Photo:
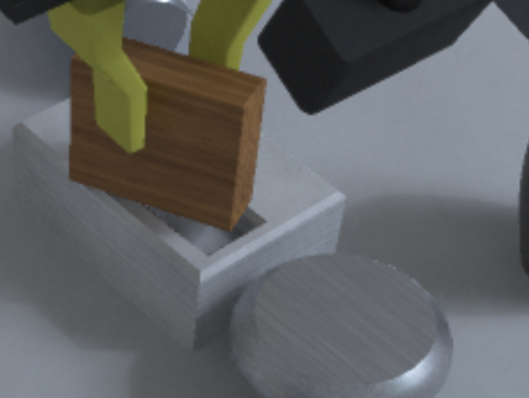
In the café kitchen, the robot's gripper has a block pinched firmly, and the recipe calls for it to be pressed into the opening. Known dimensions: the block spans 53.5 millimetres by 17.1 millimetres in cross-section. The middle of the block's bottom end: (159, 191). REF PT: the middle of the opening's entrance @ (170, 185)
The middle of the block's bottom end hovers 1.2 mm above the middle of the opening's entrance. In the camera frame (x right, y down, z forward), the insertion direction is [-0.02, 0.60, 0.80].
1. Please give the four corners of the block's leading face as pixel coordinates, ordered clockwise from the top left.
(94, 153), (248, 202), (228, 231), (72, 180)
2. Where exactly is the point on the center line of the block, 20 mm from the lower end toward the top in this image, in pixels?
(163, 136)
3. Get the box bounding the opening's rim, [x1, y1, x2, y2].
[84, 124, 258, 250]
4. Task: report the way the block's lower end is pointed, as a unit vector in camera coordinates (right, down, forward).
[-0.03, 0.65, 0.76]
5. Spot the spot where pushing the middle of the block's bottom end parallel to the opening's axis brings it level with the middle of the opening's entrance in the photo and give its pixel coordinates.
(159, 194)
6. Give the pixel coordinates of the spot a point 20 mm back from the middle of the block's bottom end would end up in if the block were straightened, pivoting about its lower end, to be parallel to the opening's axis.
(163, 139)
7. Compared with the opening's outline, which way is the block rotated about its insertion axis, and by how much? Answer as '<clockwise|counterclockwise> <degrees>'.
counterclockwise 24
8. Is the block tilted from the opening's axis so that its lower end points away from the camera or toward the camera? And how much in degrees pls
3 degrees toward
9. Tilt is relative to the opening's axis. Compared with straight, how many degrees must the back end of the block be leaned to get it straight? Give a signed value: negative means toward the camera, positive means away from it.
-3°
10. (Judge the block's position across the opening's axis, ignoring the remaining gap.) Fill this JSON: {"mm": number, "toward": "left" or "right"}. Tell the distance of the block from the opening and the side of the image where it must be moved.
{"mm": 3.0, "toward": "right"}
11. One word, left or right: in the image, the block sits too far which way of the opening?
left
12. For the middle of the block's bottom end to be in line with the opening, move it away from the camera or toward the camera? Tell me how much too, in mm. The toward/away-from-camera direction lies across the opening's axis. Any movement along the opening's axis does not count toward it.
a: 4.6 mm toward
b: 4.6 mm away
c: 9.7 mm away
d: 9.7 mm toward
b
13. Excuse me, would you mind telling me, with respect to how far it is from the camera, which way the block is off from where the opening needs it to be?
Too near the camera
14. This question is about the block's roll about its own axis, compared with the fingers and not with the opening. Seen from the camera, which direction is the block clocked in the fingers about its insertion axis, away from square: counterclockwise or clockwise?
counterclockwise
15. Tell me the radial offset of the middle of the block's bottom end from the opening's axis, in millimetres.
5.5
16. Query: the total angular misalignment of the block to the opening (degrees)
3
